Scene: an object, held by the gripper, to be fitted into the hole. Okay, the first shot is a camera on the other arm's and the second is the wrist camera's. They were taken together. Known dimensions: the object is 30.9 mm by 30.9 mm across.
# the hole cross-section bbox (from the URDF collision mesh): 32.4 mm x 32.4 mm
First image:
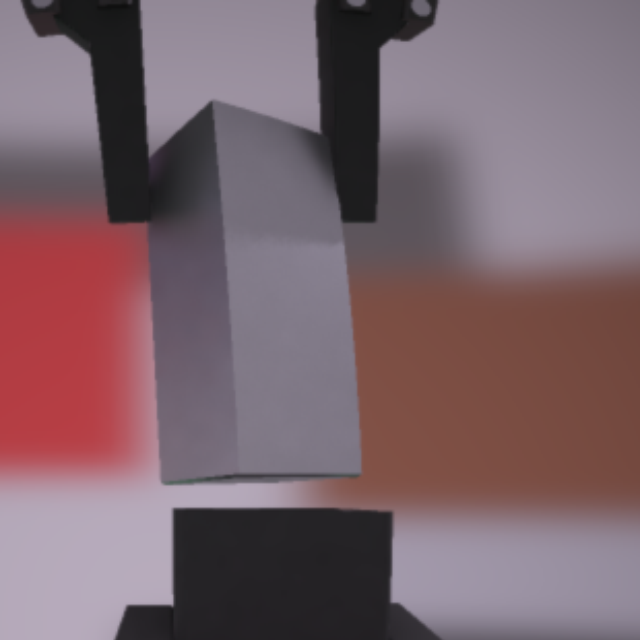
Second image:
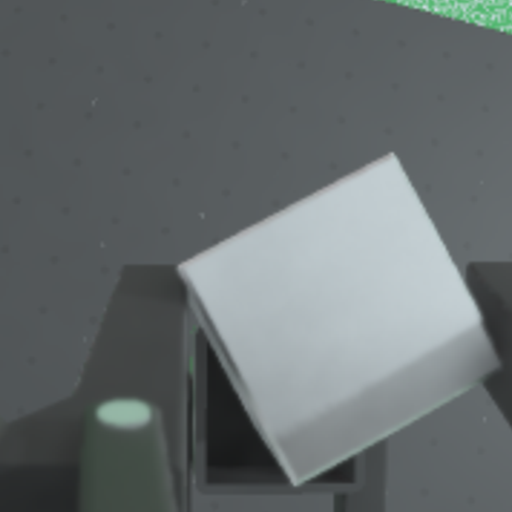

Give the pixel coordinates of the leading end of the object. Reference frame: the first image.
(258, 480)

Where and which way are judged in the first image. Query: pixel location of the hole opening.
(271, 508)

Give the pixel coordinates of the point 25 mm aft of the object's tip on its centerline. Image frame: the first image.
(252, 365)

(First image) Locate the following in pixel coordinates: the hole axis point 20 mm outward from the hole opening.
(270, 402)

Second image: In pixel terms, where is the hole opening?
(282, 409)

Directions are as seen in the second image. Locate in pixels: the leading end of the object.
(286, 326)

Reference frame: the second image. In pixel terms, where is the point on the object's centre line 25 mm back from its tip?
(299, 324)

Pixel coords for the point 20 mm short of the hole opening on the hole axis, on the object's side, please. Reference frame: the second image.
(295, 417)

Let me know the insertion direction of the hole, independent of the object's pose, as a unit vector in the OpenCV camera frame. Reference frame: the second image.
[-0.02, 0.04, 1.00]

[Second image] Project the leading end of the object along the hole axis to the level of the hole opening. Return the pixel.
(282, 326)

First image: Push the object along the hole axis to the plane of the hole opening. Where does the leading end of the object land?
(259, 507)

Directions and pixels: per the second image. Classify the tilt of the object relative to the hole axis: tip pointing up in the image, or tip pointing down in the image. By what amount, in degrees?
0.4° down

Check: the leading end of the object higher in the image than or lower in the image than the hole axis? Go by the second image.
Higher

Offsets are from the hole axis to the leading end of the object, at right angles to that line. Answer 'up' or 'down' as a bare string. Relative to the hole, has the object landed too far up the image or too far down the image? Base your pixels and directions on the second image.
up

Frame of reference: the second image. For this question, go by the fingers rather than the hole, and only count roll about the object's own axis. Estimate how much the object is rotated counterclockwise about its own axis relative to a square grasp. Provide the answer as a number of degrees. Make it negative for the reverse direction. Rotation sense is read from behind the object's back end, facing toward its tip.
27.6

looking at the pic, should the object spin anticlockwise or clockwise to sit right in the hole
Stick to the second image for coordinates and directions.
clockwise

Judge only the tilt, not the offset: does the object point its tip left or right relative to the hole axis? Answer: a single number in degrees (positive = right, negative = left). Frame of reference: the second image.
2.3

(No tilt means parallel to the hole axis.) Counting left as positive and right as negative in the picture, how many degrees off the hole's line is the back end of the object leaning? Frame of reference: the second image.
2.3°

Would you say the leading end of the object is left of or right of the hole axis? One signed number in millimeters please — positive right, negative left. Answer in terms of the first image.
-2.4

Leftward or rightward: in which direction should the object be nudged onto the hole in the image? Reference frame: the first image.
Rightward
